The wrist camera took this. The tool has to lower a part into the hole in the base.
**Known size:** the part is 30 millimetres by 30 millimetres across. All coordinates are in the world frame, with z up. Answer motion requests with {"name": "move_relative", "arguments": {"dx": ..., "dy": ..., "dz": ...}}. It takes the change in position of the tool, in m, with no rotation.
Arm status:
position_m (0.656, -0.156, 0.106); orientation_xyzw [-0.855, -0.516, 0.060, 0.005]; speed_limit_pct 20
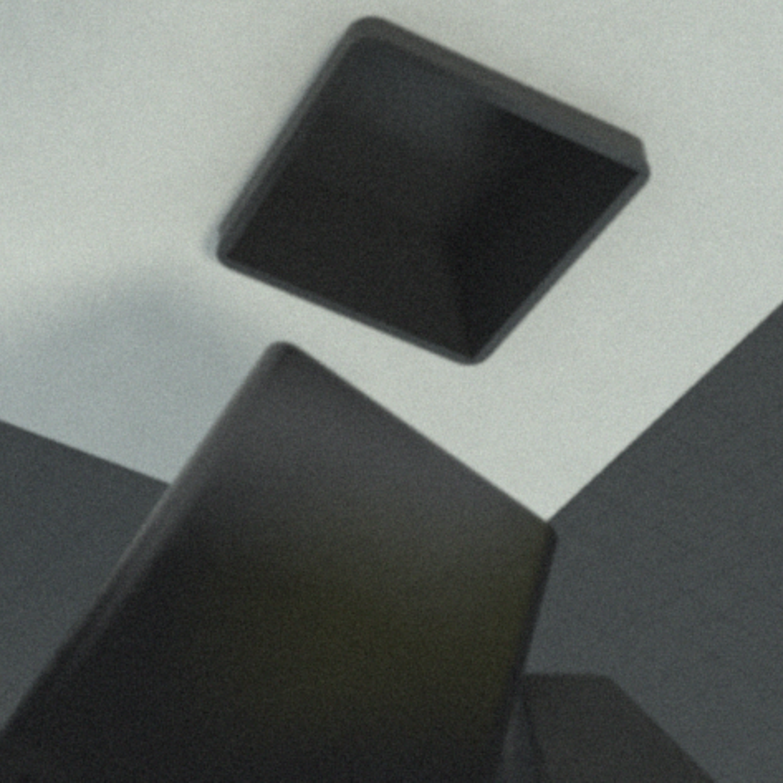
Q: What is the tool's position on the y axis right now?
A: -0.156
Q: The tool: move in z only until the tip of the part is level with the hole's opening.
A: {"name": "move_relative", "arguments": {"dx": 0.000, "dy": 0.000, "dz": -0.029}}
